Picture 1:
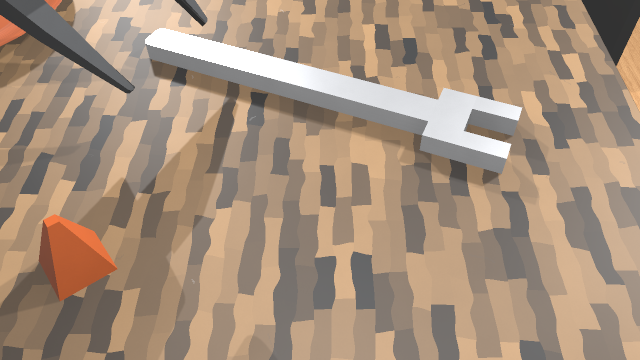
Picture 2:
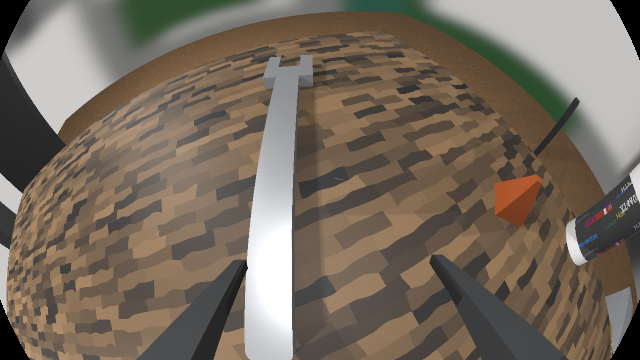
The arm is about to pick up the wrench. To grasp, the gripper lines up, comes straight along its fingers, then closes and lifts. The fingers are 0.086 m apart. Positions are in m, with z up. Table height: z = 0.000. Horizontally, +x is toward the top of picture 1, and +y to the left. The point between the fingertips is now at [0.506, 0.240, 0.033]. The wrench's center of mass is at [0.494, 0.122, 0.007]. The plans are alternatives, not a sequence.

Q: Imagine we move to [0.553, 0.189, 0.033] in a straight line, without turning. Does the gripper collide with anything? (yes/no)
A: no

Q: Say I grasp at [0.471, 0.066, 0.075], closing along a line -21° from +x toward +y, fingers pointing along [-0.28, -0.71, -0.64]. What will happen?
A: The fingers miss it, and close on air.

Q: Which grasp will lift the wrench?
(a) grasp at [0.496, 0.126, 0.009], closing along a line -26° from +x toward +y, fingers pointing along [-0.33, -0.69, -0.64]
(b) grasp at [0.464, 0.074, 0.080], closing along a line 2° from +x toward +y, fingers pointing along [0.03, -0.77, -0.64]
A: (a)

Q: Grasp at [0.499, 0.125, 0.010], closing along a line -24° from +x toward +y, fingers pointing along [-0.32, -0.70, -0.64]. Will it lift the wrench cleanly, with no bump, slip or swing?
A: Yes.

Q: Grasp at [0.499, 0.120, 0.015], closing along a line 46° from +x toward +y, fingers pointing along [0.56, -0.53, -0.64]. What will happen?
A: A finger hits the wrench on the way in.

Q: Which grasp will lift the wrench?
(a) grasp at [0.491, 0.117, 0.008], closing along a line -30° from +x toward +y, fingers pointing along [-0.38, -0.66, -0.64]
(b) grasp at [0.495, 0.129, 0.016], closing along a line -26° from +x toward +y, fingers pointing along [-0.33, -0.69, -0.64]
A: (a)

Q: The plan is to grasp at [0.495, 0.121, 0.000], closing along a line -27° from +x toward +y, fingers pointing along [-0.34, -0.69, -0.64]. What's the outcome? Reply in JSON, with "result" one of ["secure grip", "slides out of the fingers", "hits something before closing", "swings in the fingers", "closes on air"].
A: {"result": "hits something before closing"}

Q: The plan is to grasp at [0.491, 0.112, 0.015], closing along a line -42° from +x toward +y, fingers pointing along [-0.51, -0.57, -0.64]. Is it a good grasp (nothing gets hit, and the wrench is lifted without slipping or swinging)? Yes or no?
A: No
